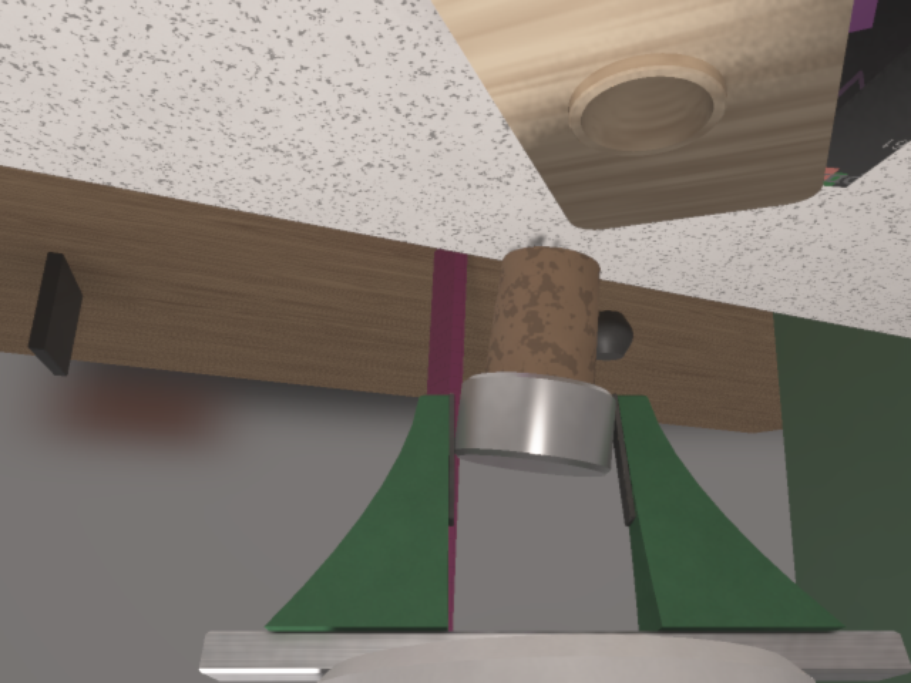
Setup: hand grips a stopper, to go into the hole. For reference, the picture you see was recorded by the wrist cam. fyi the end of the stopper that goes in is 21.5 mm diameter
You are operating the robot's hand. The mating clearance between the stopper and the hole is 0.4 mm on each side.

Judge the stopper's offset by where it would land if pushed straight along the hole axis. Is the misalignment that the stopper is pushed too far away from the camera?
Yes
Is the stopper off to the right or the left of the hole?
It's off to the left.
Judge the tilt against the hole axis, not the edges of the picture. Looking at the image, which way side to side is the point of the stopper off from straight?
Right
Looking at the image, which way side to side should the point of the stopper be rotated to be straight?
Left
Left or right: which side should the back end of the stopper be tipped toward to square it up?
Right
